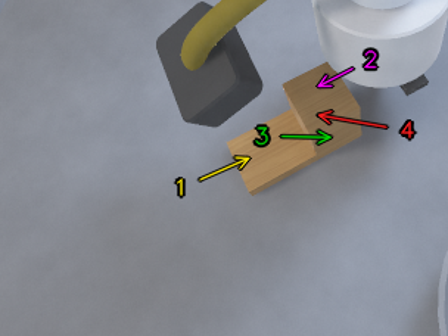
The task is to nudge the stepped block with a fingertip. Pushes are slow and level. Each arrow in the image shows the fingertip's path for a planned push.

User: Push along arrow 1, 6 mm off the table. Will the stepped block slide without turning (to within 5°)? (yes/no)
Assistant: yes

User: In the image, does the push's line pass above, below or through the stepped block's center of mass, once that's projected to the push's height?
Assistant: Through it

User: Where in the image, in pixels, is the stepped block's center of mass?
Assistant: (311, 120)

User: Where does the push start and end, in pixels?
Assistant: From (200, 179) to (248, 158)
